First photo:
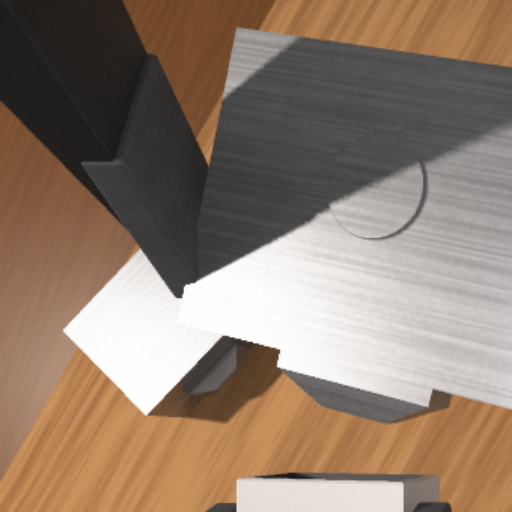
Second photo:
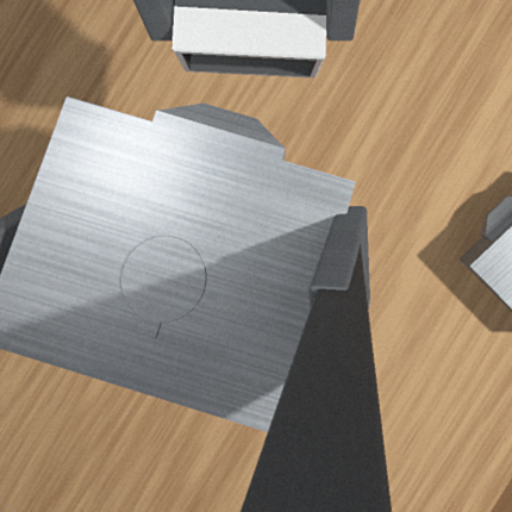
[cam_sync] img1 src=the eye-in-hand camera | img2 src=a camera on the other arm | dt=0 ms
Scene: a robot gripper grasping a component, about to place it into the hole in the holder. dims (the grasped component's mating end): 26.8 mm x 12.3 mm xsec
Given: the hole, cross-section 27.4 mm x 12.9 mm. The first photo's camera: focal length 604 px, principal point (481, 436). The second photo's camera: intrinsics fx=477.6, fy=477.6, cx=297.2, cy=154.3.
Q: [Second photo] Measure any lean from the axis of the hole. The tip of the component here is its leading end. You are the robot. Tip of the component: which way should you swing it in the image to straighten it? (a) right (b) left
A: b

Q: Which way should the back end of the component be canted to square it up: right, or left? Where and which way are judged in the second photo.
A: It should be canted right.

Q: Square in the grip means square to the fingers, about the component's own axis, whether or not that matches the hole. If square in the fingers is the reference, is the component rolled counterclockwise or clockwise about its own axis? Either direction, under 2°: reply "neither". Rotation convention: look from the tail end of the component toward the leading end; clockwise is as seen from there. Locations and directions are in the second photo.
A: Clockwise

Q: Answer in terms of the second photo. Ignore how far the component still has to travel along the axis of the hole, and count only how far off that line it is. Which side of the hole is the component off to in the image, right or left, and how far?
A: Left, 4 mm

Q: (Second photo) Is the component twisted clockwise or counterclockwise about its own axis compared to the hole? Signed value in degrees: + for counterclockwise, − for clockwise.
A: +5

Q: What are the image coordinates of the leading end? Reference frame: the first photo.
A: (359, 415)

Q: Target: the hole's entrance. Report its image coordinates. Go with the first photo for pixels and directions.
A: (341, 476)

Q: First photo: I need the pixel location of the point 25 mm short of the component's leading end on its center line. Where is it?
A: (393, 270)

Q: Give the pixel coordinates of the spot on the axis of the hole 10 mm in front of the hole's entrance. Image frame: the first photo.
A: (341, 418)

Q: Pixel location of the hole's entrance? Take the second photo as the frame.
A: (250, 65)

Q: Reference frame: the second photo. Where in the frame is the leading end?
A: (231, 113)

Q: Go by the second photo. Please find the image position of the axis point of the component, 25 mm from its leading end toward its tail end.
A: (195, 227)

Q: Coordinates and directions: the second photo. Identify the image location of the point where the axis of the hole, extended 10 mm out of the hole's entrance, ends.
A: (248, 111)

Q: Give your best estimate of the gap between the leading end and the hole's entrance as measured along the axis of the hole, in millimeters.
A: 11

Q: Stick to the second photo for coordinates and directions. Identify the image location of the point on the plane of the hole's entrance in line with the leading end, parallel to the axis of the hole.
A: (233, 65)

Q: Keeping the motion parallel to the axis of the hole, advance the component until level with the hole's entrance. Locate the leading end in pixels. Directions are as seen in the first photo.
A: (359, 476)
